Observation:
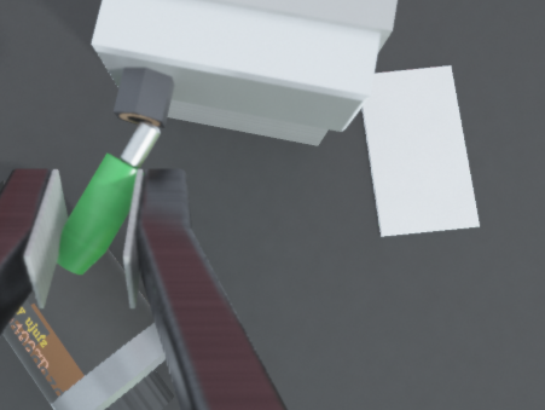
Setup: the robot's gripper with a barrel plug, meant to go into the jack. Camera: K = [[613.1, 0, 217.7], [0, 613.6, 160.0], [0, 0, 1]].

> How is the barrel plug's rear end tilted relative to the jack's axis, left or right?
Left
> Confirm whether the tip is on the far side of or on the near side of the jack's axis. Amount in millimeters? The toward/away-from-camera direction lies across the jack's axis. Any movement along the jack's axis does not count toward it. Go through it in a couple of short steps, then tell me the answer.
Tip at (152, 125), jack at (139, 120)
Gap along the axis ≈ 0.8 mm
Pushed straight in, it lands at (153, 121)
Its miss has a component of 1.3 px to the near side
Scale that way ≈ 0.92 px/mm
Offset = 1.3 / 0.92 = 1.4 mm
So: 1.4 mm to the near side
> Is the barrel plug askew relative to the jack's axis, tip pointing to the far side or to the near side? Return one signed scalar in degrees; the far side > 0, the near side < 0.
-10
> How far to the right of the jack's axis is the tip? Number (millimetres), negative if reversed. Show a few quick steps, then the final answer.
Tip at (152, 125), jack at (139, 120)
Gap along the axis ≈ 0.8 mm
Pushed straight in, it lands at (153, 121)
Its miss has a component of 13.4 px right
Scale that way ≈ 4.26 px/mm
Offset = 13.4 / 4.26 = 3.1 mm
So: 3.1
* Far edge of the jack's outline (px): (139, 122)
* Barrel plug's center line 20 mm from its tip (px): (108, 198)
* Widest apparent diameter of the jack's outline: 26 px
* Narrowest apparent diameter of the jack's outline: 6 px
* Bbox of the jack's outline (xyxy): [126, 115, 152, 124]
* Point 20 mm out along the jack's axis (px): (120, 202)
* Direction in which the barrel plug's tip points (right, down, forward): [0.50, -0.86, 0.05]
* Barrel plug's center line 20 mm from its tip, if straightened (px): (133, 208)
